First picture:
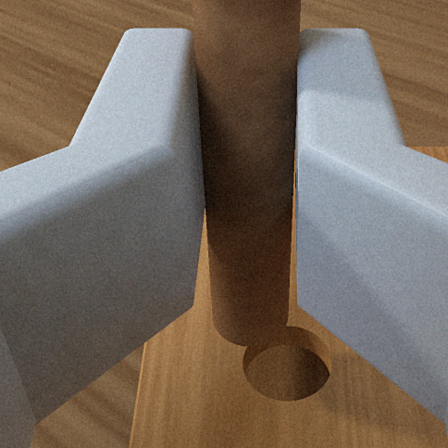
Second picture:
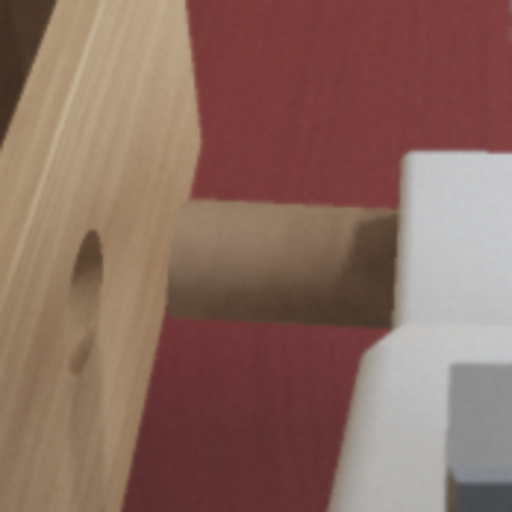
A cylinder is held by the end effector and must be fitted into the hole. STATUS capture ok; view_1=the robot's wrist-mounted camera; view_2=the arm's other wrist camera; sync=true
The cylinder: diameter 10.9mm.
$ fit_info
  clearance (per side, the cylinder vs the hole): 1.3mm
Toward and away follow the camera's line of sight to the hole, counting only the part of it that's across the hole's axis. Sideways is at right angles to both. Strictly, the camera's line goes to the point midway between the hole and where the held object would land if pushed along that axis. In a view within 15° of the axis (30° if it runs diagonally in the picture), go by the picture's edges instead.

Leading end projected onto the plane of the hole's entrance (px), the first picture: (252, 355)
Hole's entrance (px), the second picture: (84, 300)
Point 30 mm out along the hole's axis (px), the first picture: (287, 218)
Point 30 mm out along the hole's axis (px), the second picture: (383, 305)
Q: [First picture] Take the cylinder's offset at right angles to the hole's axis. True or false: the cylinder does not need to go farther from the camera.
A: True
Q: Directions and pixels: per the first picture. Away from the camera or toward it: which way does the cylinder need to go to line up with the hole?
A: toward
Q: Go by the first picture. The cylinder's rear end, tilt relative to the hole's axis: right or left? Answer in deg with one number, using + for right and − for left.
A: 1
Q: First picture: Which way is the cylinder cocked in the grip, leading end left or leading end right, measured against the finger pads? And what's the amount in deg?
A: Left, 1 degree
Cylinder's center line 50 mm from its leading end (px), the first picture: (246, 6)
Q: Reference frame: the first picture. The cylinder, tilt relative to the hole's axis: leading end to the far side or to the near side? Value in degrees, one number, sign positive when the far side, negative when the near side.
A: 1
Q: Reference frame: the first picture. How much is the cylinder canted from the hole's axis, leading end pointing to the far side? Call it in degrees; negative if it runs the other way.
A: 1
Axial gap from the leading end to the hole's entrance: 9.7 mm
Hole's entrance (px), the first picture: (287, 361)
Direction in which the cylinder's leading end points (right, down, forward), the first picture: [-0.02, 0.75, 0.67]
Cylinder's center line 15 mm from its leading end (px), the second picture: (330, 265)
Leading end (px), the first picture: (250, 314)
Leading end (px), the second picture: (179, 257)
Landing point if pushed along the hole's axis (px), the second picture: (81, 255)
